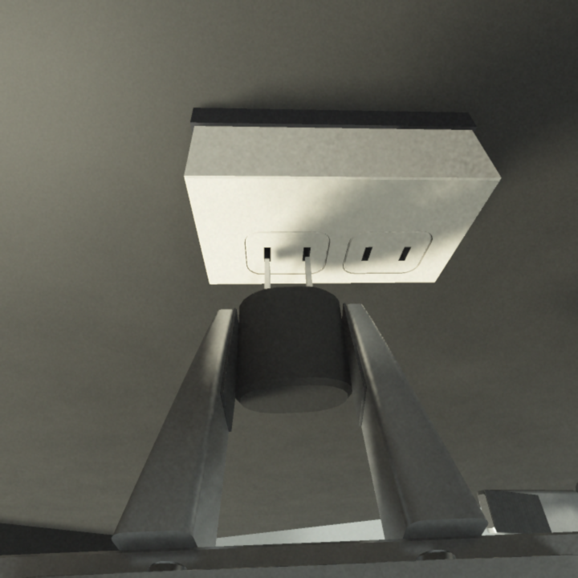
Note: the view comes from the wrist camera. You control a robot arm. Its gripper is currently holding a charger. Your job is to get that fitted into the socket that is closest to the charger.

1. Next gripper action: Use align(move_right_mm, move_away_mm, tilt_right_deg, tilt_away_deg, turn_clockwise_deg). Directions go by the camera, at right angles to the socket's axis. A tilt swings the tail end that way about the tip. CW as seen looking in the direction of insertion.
align(0.0, -0.1, 0, 0, 4)
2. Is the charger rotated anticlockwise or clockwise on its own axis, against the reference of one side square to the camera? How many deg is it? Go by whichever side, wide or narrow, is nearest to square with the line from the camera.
0°
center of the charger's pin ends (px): (287, 263)
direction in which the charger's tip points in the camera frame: [-0.04, -0.81, 0.59]
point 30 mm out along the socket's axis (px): (291, 338)
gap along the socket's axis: 4 mm
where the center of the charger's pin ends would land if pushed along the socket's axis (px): (286, 254)
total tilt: 0°
